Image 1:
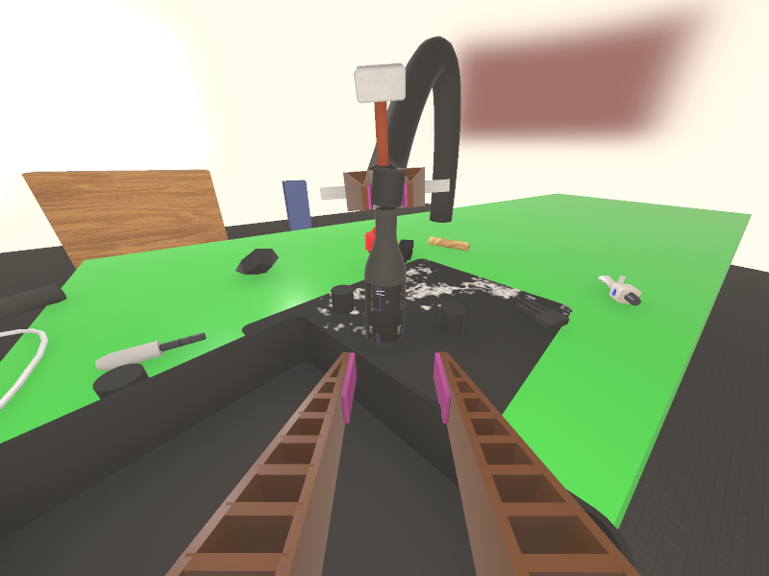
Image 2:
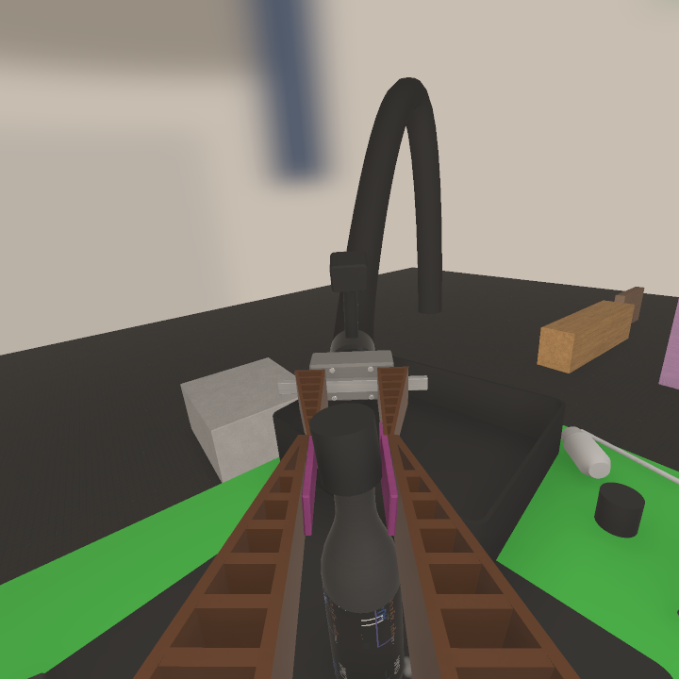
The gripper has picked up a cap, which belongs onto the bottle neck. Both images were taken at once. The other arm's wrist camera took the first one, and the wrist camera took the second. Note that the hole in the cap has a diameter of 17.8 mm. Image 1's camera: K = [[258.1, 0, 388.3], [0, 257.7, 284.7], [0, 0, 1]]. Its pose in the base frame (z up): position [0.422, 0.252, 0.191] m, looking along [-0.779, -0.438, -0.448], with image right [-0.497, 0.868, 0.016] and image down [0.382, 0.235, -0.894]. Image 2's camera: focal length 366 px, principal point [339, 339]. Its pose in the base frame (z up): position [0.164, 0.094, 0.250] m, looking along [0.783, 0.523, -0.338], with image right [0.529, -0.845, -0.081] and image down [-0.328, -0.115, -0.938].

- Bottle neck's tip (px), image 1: [386, 208]
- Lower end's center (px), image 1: [386, 203]
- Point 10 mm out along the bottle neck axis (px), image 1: [386, 193]
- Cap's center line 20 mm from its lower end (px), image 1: [388, 174]
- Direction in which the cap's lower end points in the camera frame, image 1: [-0.10, 0.86, 0.50]
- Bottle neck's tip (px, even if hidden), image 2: [352, 468]
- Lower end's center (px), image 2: [351, 475]
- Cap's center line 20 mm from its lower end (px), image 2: [343, 425]
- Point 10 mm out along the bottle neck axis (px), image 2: [350, 445]
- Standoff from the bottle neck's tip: 0.0022 m
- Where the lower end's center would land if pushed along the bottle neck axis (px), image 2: [352, 480]
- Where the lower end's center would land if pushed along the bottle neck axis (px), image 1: [386, 206]
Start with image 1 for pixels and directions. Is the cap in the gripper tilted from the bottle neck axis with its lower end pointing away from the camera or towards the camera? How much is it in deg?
Away, 3.5°
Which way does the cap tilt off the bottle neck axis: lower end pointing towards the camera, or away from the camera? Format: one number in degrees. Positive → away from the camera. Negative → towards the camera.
+3.5
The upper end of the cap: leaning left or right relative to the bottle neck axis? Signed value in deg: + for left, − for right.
-4.7
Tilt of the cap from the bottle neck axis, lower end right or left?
Left
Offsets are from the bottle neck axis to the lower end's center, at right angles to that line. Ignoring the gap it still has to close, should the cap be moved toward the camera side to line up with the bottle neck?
Yes
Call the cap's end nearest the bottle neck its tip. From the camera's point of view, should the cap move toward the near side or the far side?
Toward the near side.
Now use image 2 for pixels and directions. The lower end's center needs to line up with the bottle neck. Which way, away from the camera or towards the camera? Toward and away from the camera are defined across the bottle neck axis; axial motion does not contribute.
Away
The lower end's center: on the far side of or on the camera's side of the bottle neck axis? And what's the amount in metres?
Camera's side, 0.0064 m
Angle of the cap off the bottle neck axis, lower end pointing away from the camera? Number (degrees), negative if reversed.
-3.8
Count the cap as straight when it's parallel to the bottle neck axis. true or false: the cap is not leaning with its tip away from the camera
true
